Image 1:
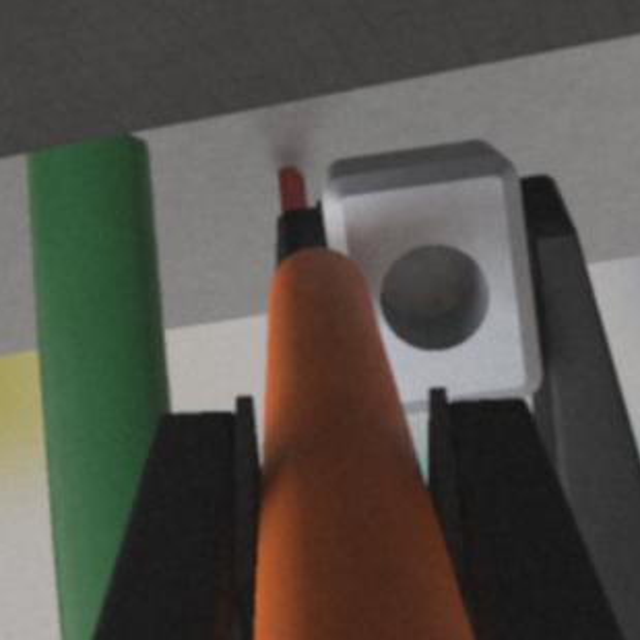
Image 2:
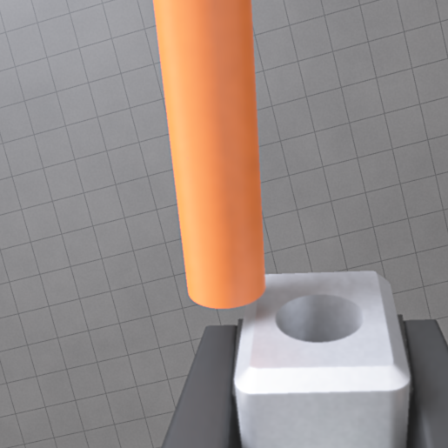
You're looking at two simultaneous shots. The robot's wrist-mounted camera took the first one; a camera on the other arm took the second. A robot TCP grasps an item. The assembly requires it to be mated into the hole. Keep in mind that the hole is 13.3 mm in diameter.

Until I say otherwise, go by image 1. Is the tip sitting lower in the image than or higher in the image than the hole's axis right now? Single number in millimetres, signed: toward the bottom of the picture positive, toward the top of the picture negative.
-0.9
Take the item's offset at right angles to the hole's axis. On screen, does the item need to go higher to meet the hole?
No
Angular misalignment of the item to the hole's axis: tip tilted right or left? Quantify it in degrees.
left, 1°
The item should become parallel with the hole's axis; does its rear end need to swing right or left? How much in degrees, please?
left, 1°
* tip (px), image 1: (317, 295)
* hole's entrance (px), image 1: (434, 298)
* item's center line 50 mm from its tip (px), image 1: (331, 399)
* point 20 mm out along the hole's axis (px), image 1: (447, 332)
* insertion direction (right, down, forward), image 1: [0.05, -0.19, 0.98]
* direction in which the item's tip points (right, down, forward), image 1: [0.02, -0.19, 0.98]
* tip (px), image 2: (227, 287)
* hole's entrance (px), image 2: (319, 317)
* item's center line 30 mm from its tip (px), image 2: (210, 87)
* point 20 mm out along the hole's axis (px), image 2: (315, 192)
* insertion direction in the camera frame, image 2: [0.06, 0.86, 0.51]
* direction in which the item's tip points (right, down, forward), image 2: [0.04, 0.86, 0.52]
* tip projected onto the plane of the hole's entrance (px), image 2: (229, 309)
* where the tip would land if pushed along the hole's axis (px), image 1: (318, 289)
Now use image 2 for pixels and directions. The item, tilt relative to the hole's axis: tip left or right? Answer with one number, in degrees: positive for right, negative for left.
-1
